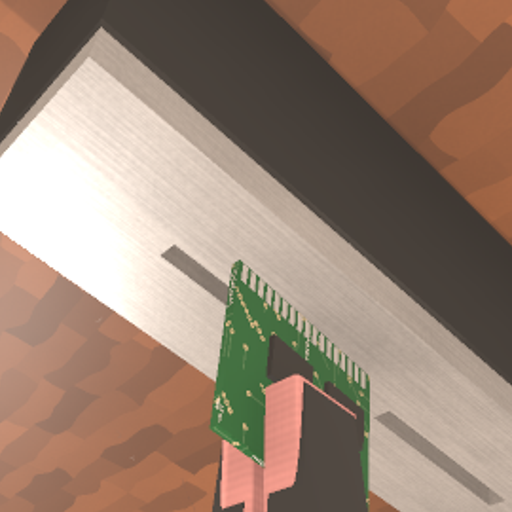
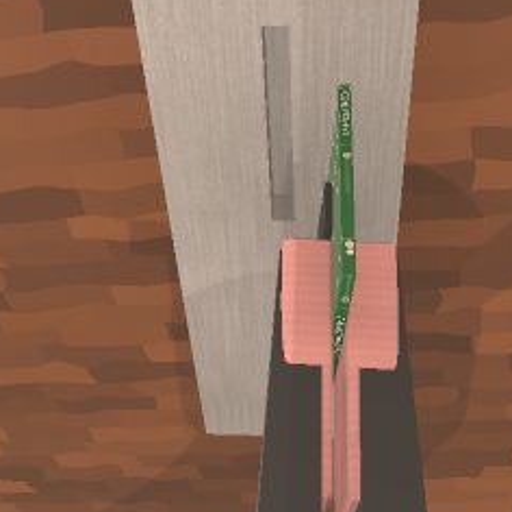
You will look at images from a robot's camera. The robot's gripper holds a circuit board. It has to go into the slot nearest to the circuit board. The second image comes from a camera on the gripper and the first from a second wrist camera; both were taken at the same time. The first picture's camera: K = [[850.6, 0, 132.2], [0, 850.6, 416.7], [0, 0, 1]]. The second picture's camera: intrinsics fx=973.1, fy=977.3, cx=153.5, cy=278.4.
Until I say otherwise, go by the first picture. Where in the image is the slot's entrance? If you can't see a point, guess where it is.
(248, 312)
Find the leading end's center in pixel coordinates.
(305, 322)
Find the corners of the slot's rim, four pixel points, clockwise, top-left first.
(159, 255), (174, 244), (329, 364), (314, 372)
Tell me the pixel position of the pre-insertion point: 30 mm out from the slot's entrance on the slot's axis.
(225, 455)
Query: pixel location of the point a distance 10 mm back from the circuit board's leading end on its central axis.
(302, 369)
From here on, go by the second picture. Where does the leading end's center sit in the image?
(330, 174)
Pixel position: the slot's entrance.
(279, 133)
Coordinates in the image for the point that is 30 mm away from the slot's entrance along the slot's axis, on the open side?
(273, 296)
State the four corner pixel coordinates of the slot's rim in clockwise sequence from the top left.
(261, 26), (289, 25), (294, 220), (271, 220)
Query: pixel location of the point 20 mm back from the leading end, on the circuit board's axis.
(331, 283)
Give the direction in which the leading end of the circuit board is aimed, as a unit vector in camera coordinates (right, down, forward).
[0.10, -0.80, 0.59]
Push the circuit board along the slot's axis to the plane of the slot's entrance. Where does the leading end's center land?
(330, 163)
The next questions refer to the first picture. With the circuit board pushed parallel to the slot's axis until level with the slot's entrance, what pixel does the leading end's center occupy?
(306, 313)
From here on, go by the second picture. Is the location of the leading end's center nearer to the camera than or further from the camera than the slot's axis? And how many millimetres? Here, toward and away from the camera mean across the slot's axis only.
6 mm further
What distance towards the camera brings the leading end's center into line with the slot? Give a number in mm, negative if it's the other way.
6
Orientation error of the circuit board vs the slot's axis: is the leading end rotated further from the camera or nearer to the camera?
nearer
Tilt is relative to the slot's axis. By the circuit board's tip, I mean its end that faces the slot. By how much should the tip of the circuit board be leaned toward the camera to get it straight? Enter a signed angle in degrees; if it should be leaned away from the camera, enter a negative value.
-2°
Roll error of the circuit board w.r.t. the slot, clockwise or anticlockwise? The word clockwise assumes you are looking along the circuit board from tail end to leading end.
clockwise
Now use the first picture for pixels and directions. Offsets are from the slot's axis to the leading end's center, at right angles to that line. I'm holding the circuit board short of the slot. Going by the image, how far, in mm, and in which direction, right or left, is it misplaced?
10 mm, right
